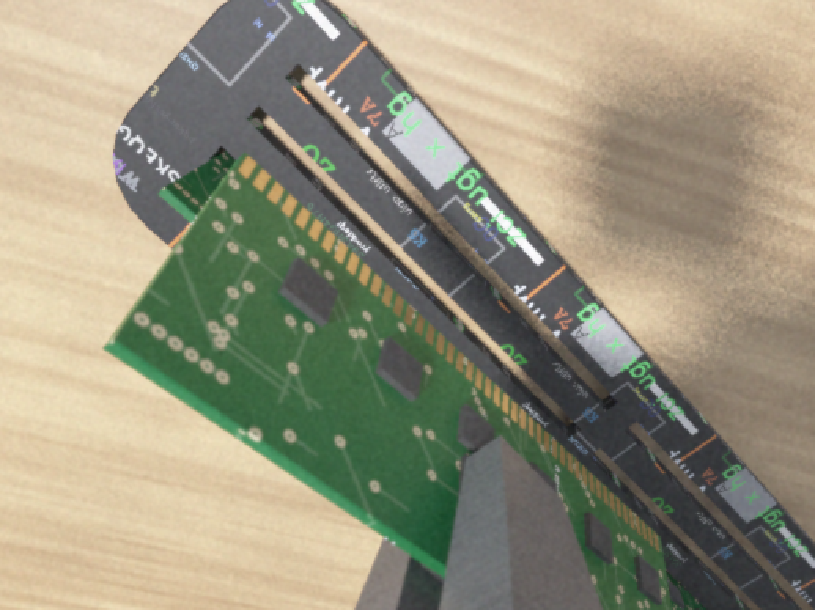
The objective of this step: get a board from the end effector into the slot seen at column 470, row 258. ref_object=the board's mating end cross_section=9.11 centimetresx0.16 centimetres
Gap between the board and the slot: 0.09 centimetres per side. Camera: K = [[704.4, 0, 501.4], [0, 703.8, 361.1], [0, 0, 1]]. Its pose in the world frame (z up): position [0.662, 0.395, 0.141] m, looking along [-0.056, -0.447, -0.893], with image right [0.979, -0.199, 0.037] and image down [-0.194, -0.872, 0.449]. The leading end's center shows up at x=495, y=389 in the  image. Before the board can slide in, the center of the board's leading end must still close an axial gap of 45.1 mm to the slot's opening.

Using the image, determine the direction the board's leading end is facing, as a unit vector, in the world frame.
[0.12, 0.24, -0.96]
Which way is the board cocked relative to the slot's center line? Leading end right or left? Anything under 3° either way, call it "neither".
right
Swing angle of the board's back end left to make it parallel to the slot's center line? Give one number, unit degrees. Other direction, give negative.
-4
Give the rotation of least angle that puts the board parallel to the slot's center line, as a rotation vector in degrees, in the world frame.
[-14, 7, 0]
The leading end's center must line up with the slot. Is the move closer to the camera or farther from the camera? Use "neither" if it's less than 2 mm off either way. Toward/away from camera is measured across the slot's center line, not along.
closer
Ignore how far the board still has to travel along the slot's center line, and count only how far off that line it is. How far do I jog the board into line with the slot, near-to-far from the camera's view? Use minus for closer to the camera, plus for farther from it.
-4.9 mm
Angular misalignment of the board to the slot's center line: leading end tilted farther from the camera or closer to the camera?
closer
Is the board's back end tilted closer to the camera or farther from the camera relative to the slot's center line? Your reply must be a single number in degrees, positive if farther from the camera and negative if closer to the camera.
15
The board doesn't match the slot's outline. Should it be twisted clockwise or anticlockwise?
anticlockwise
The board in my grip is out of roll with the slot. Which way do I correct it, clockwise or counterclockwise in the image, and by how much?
Counterclockwise, by 3°.
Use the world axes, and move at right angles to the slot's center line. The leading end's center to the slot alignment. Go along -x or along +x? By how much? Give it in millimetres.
-x, 2.5 mm
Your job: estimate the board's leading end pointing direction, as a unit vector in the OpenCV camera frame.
[0.04, -0.66, 0.75]
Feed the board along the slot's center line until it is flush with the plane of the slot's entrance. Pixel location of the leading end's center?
x=488, y=281
